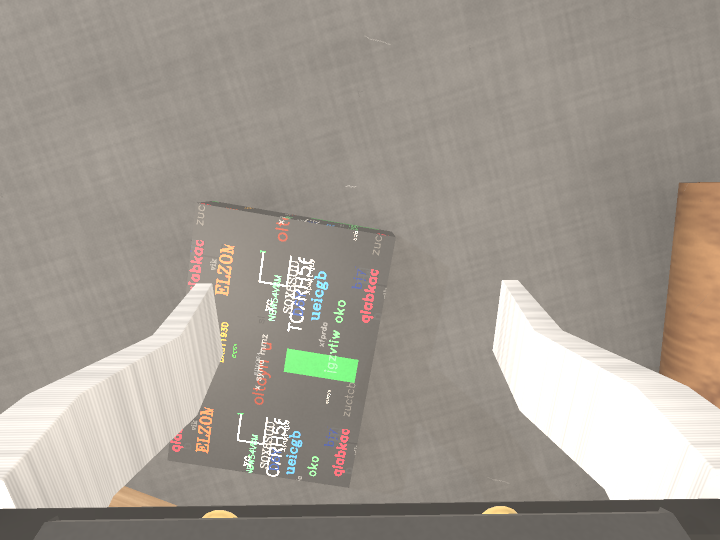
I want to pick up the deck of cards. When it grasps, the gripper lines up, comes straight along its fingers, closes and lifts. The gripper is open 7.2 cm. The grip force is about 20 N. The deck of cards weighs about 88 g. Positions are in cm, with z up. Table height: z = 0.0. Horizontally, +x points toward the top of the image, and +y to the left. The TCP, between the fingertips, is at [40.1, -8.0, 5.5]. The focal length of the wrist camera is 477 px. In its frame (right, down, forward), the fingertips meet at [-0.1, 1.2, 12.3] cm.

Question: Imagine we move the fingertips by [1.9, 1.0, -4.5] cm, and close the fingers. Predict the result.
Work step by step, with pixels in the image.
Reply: Open fingertips: [222, 231] and [432, 228]
Their height above the table: 1.0 cm
Way in: a finger hits the deck of cards at [206, 272].
Answer: A finger hits the deck of cards on the way in.

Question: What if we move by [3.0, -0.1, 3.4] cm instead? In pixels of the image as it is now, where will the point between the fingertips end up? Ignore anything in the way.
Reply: [363, 205]

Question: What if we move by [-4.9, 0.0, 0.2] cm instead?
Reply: [357, 494]

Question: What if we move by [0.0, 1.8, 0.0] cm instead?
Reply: [289, 318]
